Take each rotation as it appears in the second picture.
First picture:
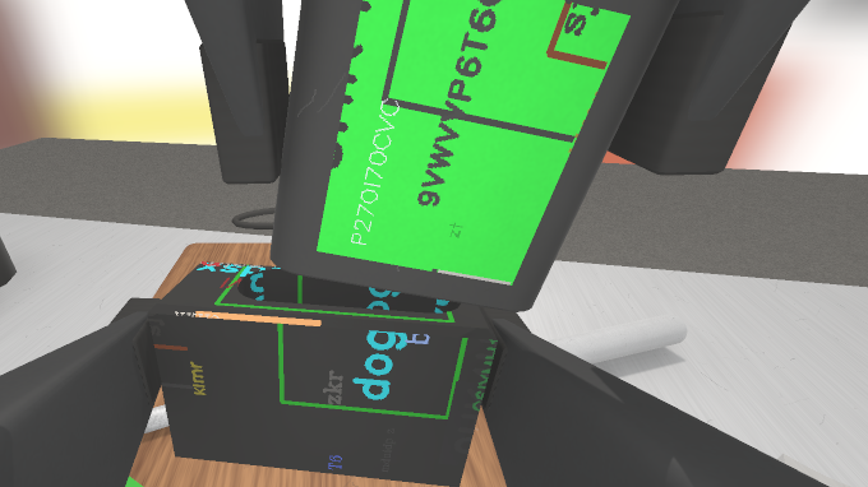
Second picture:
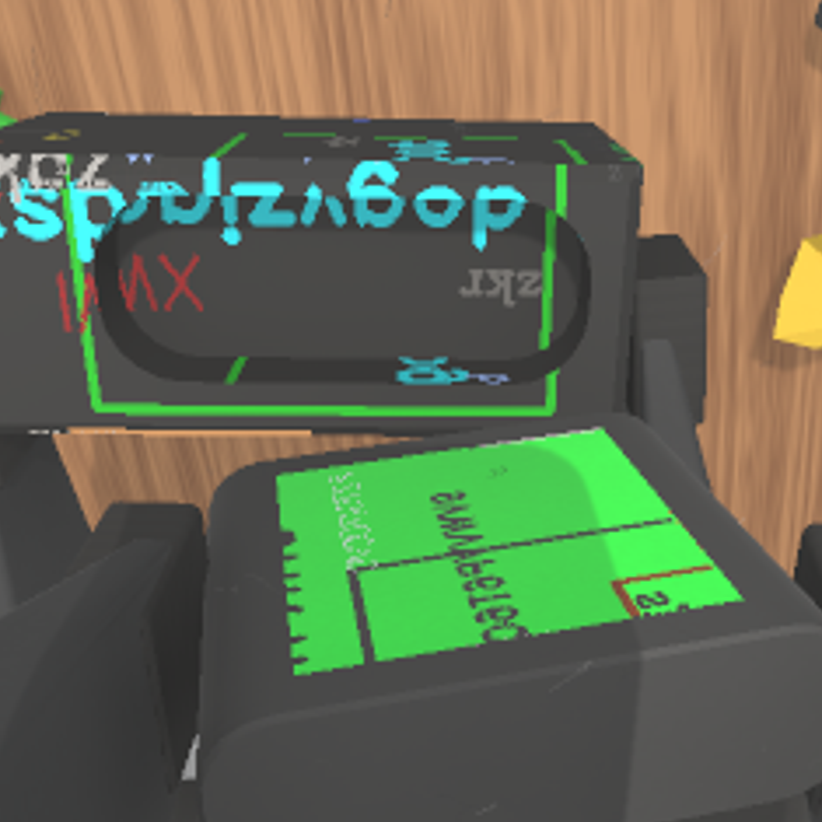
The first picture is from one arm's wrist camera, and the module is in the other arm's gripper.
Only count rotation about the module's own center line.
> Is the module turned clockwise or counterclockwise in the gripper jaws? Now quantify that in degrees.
Counterclockwise, 6°
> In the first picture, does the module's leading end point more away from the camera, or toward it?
Away
